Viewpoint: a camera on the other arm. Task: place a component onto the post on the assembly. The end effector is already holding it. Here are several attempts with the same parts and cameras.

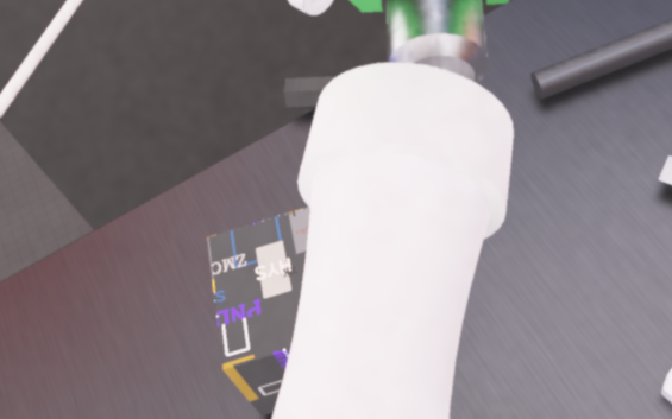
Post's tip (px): (438, 78)
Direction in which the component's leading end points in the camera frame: [0.15, -0.79, 0.60]

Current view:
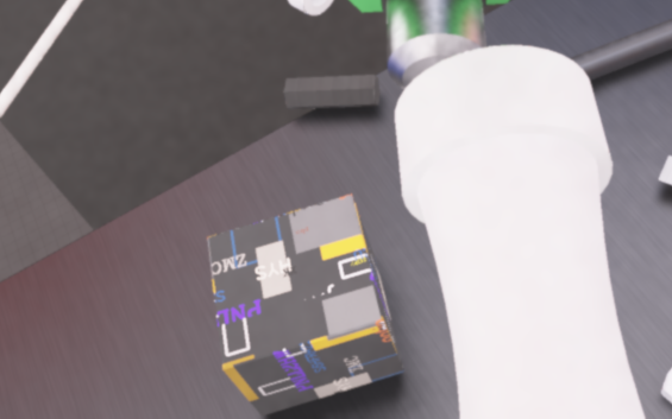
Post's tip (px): (438, 78)
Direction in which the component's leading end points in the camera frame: [-0.09, -0.78, 0.62]

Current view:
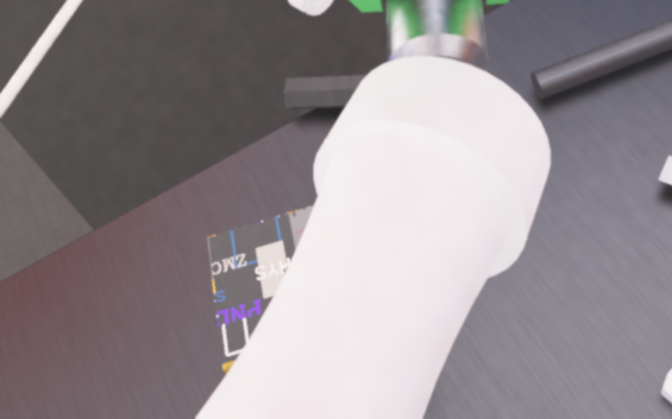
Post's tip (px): (438, 78)
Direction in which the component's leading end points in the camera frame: [0.34, -0.61, 0.72]

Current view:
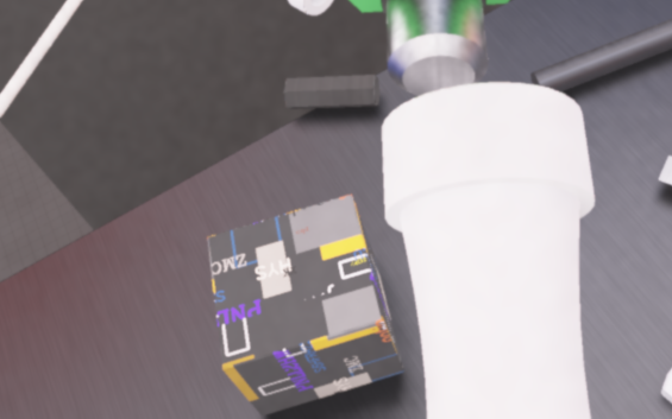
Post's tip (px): (438, 78)
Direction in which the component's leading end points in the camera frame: [-0.05, -0.90, 0.44]

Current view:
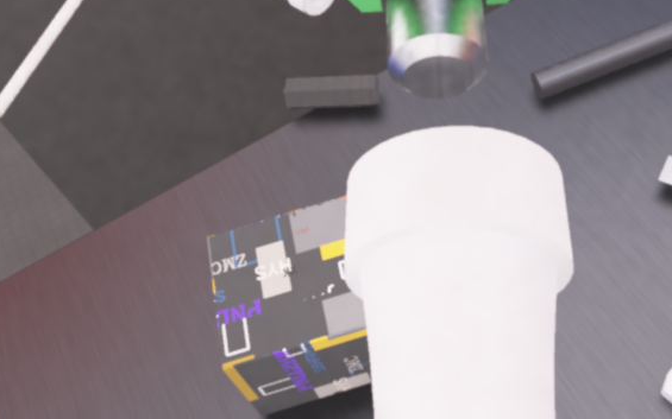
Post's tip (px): (438, 78)
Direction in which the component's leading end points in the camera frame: [0.00, -0.79, 0.61]

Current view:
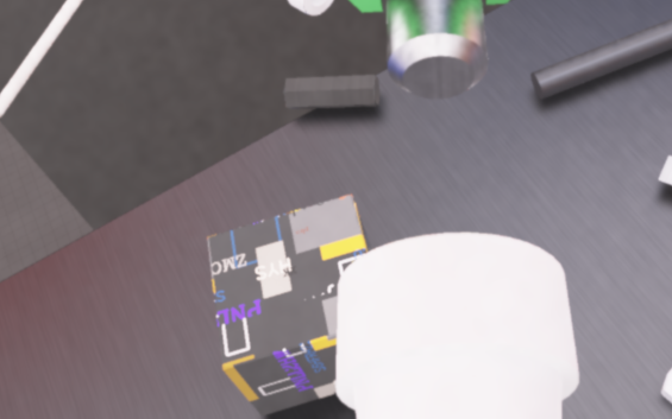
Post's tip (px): (438, 78)
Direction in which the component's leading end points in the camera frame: [-0.03, -0.79, 0.61]

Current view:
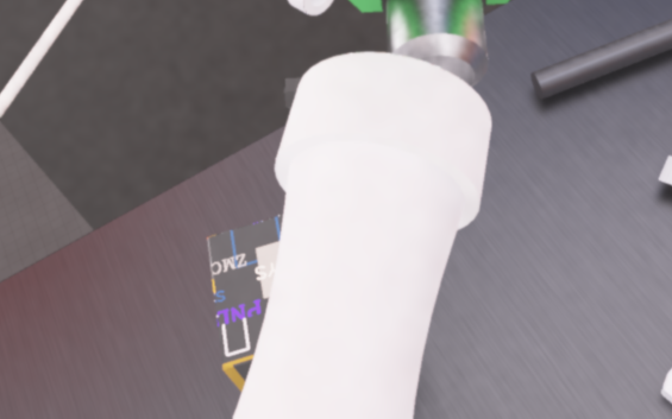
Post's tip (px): (438, 78)
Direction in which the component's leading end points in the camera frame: [0.18, -0.80, 0.58]

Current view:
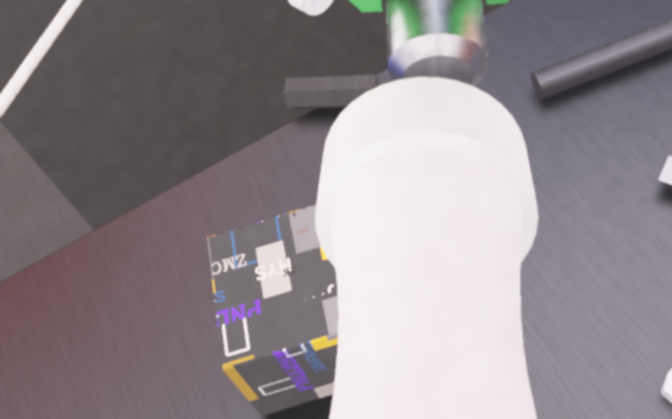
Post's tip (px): (438, 78)
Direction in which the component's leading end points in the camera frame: [0.00, -0.51, 0.86]
